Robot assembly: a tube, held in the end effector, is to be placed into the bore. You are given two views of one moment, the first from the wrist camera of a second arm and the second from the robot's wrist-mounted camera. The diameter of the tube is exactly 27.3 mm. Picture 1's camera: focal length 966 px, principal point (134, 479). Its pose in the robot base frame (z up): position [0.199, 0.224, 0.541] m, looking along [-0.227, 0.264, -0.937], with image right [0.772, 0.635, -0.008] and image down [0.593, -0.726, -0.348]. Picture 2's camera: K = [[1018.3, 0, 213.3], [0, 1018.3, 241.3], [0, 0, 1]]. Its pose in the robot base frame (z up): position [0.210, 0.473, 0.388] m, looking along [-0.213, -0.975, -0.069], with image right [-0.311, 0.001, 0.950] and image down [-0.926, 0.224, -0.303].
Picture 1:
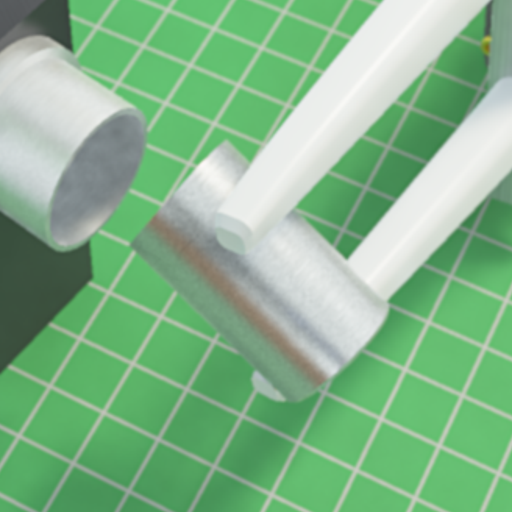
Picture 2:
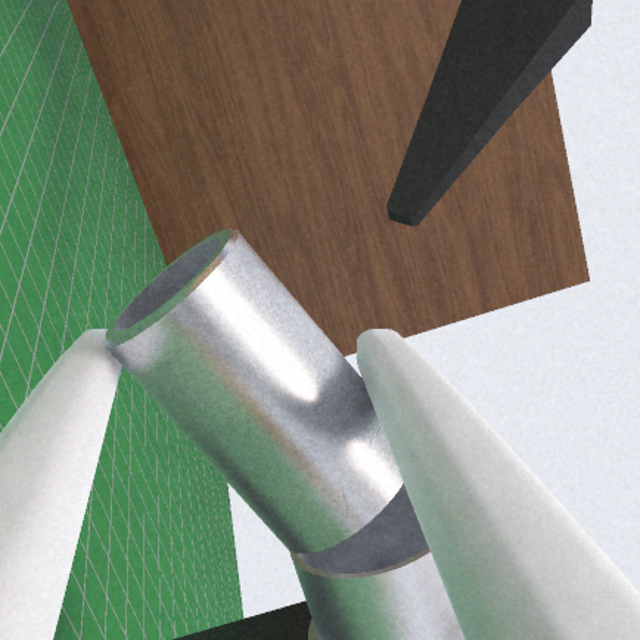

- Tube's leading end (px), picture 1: (177, 193)
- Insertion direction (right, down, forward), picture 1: [-0.77, -0.59, 0.23]
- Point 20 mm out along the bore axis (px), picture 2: (339, 423)
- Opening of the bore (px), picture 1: (98, 182)
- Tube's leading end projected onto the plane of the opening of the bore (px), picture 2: (368, 554)

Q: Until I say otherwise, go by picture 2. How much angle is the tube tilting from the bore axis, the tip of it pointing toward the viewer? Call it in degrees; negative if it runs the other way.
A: 0
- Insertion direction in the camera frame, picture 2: [0.31, 0.93, 0.21]

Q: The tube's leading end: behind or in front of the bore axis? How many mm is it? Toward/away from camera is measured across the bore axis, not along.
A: 8.8 mm in front
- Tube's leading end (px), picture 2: (346, 488)

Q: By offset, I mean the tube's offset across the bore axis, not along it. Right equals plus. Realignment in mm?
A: 2.3 mm

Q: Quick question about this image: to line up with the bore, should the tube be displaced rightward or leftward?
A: It should be displaced rightward.
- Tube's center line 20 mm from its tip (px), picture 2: (269, 400)
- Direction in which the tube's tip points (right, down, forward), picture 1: [-0.72, -0.68, -0.13]
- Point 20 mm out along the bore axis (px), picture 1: (179, 237)
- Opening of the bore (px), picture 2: (372, 525)
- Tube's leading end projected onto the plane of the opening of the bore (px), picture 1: (127, 160)
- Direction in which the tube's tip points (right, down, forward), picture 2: [0.64, 0.75, 0.18]
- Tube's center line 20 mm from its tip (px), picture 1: (249, 266)

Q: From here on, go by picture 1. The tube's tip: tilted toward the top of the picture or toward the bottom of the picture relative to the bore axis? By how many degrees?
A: 10° up
